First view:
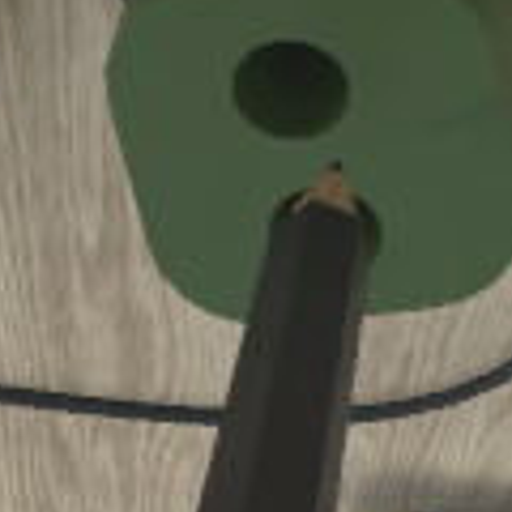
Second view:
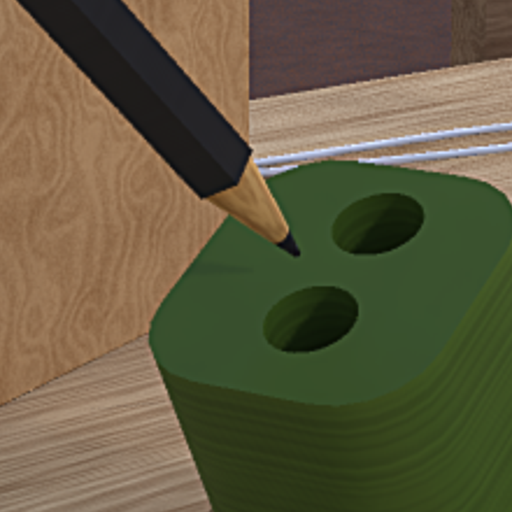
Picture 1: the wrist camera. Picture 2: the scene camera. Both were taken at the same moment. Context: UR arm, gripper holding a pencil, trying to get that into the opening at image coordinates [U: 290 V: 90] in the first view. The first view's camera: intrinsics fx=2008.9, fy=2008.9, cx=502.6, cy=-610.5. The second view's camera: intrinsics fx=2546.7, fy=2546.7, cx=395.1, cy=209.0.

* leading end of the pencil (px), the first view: (336, 165)
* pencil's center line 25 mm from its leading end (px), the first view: (316, 266)
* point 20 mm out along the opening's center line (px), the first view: (262, 224)
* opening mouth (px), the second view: (310, 318)
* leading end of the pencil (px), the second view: (297, 254)
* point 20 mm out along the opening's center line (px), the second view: (271, 199)
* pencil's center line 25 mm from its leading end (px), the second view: (202, 149)
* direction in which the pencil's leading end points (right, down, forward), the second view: [0.44, 0.53, 0.73]
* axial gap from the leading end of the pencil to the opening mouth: 4.6 mm
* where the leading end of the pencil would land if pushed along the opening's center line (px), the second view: (306, 280)
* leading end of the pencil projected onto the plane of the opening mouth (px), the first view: (341, 136)

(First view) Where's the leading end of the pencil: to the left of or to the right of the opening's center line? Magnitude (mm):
6.3 mm right

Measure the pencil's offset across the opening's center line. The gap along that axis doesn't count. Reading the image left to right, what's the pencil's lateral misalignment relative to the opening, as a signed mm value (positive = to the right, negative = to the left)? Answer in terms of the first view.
+6.3 mm

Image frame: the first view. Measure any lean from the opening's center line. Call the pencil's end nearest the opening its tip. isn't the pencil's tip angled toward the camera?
no

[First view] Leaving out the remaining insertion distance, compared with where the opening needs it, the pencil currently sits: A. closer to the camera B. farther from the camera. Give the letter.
B

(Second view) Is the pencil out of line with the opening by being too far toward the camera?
No

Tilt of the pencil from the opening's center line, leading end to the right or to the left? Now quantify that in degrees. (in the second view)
16 degrees right

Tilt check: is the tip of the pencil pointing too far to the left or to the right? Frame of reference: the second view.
right
